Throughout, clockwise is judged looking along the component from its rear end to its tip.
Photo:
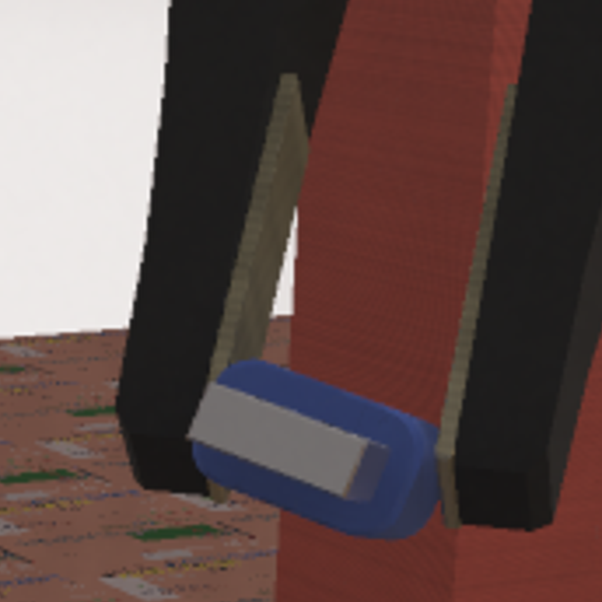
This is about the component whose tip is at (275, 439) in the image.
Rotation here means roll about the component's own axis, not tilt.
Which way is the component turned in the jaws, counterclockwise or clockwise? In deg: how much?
Counterclockwise, 15°
